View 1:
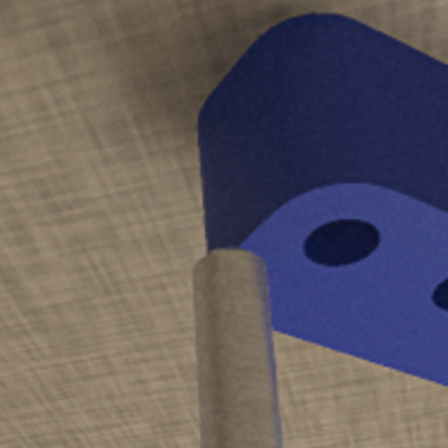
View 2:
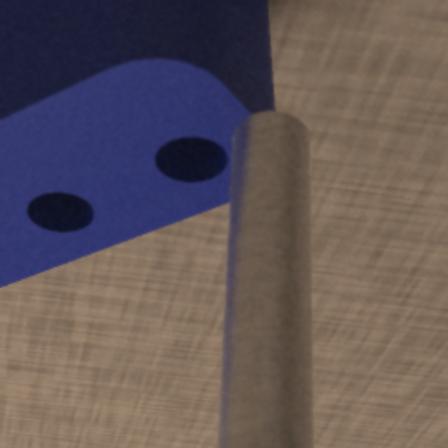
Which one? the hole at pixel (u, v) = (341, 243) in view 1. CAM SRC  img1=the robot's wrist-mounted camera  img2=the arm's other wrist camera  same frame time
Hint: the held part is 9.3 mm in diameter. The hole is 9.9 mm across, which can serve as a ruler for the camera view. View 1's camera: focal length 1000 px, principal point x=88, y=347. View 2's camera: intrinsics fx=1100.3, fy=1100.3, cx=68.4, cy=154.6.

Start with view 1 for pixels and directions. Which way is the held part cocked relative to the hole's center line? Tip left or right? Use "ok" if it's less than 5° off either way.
ok
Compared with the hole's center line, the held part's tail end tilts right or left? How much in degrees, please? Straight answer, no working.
1° left
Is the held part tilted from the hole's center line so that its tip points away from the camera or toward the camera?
Toward
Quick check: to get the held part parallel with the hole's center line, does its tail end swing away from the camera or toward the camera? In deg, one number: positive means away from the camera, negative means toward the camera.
-4
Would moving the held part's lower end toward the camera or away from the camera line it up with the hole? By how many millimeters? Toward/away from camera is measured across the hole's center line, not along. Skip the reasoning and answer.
6.2 mm away
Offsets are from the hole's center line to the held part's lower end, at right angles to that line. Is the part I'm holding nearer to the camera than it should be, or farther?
It's nearer than it should be.
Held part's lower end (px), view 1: x=228, y=262
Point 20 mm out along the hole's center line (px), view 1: x=364, y=374
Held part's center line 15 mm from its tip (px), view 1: x=236, y=368
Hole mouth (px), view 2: x=191, y=160
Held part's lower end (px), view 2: x=271, y=130
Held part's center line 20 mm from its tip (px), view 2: x=268, y=261
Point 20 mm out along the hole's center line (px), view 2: x=192, y=285
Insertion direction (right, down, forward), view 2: [0.07, -0.77, 0.63]
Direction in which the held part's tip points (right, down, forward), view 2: [0.14, -0.75, 0.65]
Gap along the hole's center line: 5.1 mm
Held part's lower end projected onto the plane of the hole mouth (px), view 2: x=269, y=99
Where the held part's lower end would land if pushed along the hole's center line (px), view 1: x=225, y=230
